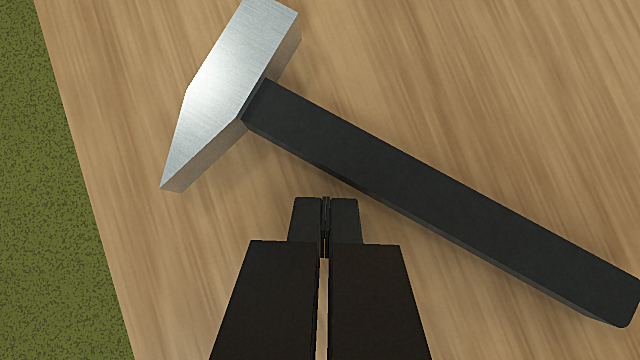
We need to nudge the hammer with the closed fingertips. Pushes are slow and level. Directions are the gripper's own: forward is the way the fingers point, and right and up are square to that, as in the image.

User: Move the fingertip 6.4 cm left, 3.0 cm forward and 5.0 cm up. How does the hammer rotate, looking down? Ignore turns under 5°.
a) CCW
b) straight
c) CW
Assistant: c
